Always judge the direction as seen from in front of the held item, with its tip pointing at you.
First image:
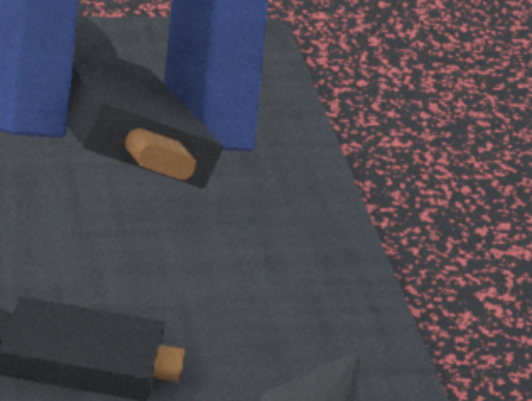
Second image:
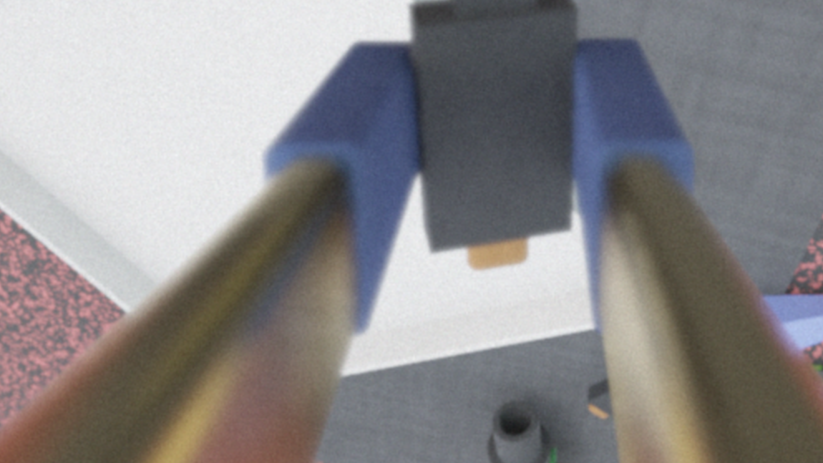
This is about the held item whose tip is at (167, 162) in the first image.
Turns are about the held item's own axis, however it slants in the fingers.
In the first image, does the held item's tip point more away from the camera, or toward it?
Toward
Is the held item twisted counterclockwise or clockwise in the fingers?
Clockwise
